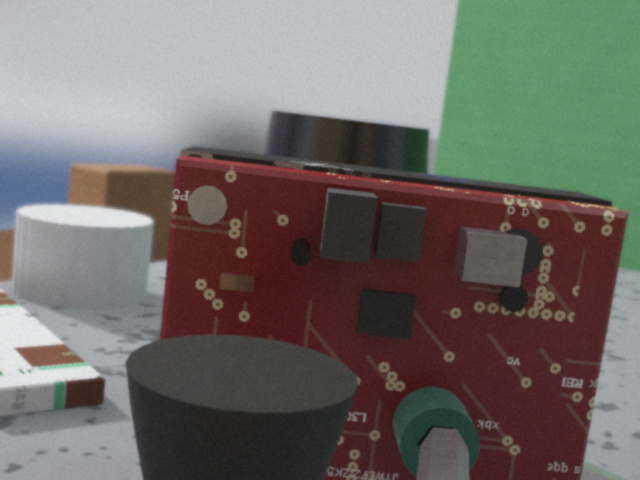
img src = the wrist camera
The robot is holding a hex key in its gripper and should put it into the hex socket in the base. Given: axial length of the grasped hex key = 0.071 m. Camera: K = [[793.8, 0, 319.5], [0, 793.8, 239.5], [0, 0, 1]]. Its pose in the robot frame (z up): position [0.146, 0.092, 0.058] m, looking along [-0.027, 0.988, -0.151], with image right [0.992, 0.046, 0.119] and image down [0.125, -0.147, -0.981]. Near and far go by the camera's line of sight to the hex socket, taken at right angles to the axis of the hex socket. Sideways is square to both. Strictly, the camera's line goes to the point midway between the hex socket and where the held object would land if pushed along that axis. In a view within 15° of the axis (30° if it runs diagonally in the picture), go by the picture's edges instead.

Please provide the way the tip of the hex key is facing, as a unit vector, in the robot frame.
[0.13, 0.99, 0.01]

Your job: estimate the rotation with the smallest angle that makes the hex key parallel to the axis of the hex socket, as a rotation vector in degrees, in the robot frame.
[-1, 0, 11]

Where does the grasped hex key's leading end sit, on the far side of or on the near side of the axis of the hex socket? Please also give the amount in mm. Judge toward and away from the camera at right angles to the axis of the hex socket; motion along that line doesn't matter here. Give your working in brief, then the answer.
Tip at (444, 446), hex socket at (440, 445)
Gap along the axis ≈ 4.9 mm
Pushed straight in, it lands at (438, 433)
Its miss has a component of 11.6 px to the near side
Scale that way ≈ 6.11 px/mm
Offset = 11.6 / 6.11 = 1.9 mm
So: 1.9 mm to the near side

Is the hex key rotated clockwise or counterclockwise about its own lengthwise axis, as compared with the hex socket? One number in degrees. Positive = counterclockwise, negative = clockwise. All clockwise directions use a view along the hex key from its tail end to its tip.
6

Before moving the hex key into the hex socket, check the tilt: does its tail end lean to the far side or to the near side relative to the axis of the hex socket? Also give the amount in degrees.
5° to the near side

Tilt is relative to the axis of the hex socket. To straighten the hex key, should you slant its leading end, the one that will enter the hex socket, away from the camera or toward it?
toward

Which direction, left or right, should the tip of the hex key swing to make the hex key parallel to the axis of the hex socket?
Left

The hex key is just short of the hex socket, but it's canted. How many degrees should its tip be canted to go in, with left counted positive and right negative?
+10°

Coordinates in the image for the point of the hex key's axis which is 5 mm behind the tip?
(443, 460)

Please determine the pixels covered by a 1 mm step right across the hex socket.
6.5

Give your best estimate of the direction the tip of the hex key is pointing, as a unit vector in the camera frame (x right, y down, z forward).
[0.17, -0.14, 0.97]

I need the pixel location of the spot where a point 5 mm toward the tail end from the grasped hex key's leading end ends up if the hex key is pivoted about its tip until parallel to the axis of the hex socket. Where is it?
(450, 461)
